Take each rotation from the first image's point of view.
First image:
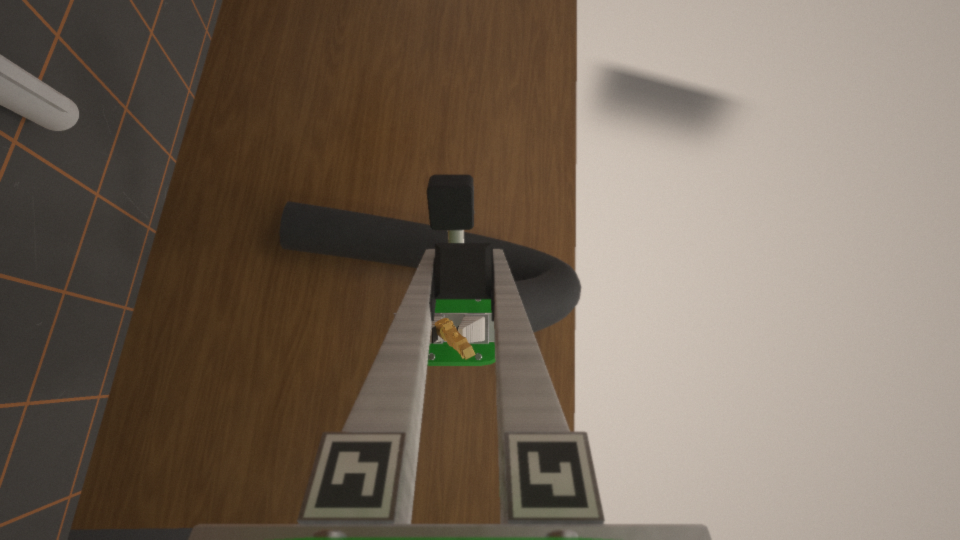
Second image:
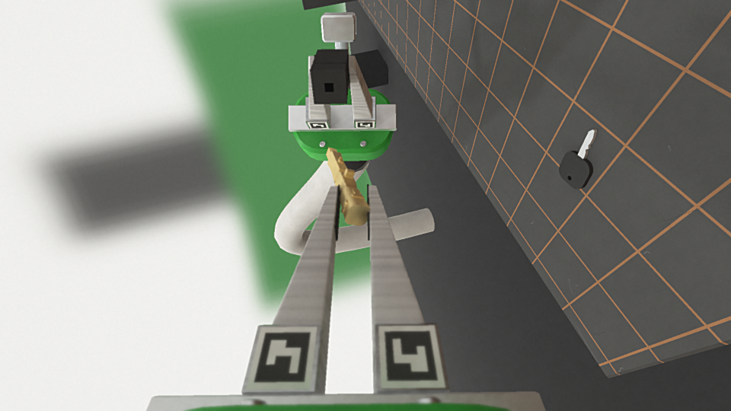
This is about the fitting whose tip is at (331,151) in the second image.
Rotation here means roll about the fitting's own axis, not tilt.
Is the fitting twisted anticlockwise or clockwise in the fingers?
anticlockwise
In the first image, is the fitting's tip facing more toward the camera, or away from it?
toward
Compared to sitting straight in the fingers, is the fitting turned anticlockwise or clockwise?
anticlockwise
